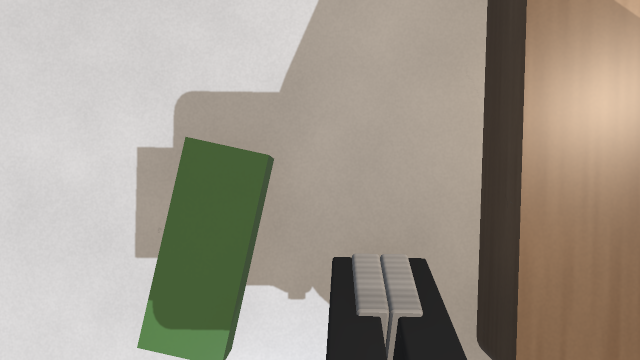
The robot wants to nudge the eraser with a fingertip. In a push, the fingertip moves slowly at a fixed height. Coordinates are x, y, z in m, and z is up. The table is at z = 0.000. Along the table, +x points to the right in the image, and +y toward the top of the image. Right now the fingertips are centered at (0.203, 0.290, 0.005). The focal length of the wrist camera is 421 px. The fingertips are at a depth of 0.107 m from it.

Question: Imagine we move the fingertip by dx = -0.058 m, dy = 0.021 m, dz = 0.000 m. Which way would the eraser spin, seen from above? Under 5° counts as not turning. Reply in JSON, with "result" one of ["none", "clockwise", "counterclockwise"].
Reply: {"result": "counterclockwise"}

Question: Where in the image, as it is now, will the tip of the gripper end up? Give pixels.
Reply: (149, 201)

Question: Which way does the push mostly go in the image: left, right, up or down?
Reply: left

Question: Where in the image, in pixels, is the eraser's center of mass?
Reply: (209, 247)

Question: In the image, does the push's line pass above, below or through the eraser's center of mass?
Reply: Above it
